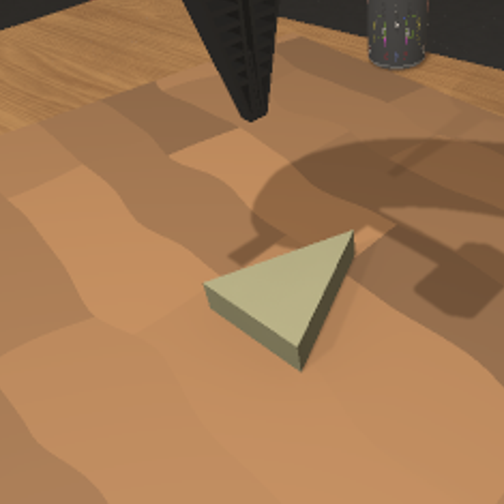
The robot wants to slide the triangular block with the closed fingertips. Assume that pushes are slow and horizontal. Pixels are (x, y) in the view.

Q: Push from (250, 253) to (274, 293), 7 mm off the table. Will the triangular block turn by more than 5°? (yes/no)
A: yes

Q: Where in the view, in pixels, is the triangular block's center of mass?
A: (288, 295)
